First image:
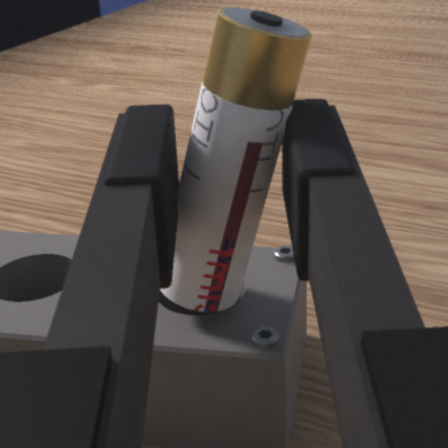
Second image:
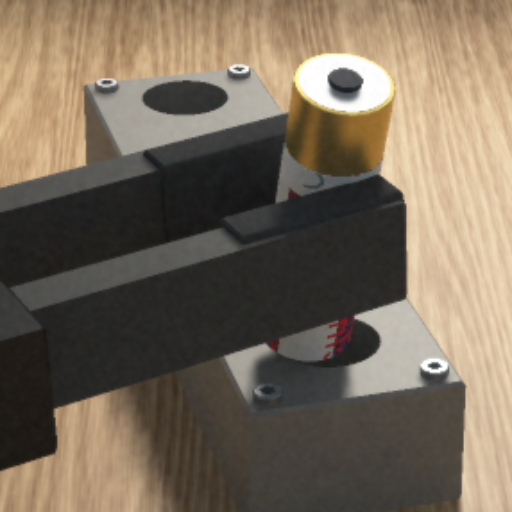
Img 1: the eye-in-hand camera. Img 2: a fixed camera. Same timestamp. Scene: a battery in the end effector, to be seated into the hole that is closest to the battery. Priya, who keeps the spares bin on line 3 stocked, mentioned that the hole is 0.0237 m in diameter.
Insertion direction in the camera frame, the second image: [-0.03, 0.91, 0.42]
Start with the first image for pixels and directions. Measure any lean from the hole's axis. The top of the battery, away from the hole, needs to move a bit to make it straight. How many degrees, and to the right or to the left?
15° to the left
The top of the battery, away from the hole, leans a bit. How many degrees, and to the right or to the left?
15° to the right
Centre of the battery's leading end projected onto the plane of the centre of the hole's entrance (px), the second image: (304, 346)
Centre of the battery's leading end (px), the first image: (198, 287)
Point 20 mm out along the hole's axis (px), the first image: (196, 221)
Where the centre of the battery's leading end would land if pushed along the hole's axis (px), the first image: (199, 301)
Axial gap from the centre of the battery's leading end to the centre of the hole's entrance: 4 mm
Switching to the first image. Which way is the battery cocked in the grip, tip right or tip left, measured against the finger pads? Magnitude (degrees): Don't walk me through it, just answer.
Left, 15 degrees
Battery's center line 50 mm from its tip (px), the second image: (332, 157)
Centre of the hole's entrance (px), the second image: (328, 340)
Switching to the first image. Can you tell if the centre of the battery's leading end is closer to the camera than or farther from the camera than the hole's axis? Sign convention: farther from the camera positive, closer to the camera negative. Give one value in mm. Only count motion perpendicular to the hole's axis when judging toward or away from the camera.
-6
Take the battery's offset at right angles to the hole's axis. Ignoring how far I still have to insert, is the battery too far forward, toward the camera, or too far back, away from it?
It's too far forward.
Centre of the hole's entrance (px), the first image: (200, 288)
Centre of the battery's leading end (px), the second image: (304, 329)
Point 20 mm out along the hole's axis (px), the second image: (329, 262)
